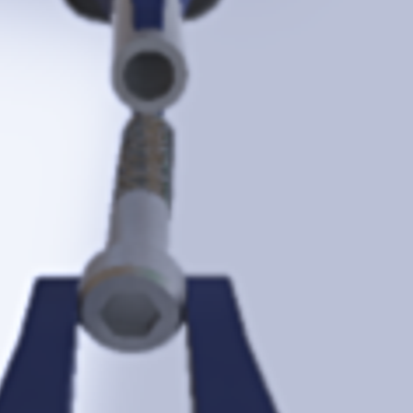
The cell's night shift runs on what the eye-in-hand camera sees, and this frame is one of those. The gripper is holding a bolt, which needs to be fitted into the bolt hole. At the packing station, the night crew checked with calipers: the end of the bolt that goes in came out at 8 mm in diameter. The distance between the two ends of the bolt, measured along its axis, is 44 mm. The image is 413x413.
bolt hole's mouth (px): [148, 75]
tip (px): [148, 135]
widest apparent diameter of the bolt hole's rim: 53 px
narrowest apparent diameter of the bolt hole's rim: 51 px
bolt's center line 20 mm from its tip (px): [141, 206]
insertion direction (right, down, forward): [0.06, -0.49, 0.87]
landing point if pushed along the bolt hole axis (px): [146, 75]
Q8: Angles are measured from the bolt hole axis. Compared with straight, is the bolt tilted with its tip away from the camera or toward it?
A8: It's tilted with its tip toward the camera.
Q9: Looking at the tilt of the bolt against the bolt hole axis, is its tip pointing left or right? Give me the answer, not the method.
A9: right
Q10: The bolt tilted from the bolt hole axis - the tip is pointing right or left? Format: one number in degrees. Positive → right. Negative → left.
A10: 3.6
